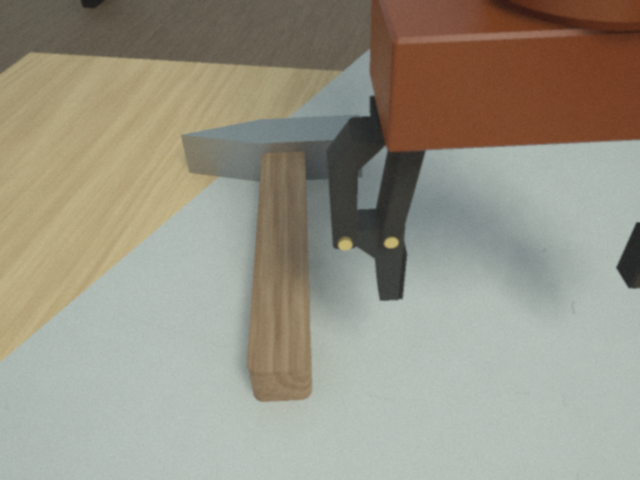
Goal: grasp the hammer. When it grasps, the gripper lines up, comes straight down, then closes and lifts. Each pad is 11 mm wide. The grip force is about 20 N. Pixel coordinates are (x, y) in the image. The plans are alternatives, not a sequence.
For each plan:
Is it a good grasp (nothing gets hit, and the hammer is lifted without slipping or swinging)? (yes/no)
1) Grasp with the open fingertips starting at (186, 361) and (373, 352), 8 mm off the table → no
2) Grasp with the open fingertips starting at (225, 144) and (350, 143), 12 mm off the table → no
